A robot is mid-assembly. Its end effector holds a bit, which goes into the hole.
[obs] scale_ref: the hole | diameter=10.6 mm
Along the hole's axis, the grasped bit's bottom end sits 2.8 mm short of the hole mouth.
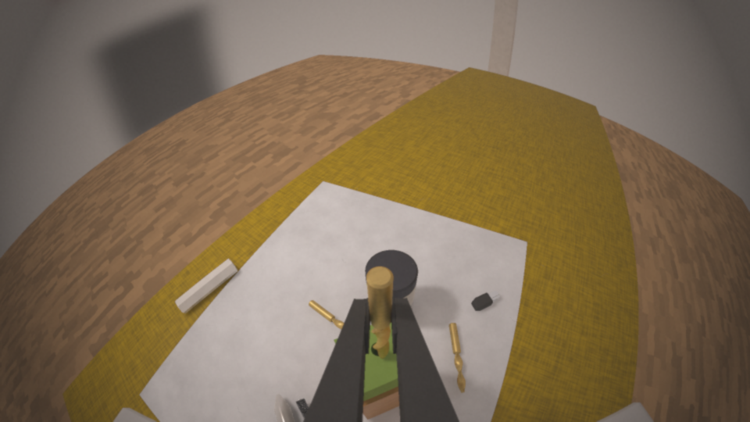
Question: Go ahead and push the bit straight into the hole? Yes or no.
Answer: No. Shift the bit 1.7 mm left and 3.2 mm to the far side. Then guide it straight in.
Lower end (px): (381, 352)
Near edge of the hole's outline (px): (378, 356)
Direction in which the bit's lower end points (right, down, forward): [0.03, 0.73, 0.68]
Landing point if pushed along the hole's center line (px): (381, 353)
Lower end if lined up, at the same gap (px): (378, 347)
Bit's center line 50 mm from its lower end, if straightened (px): (380, 321)
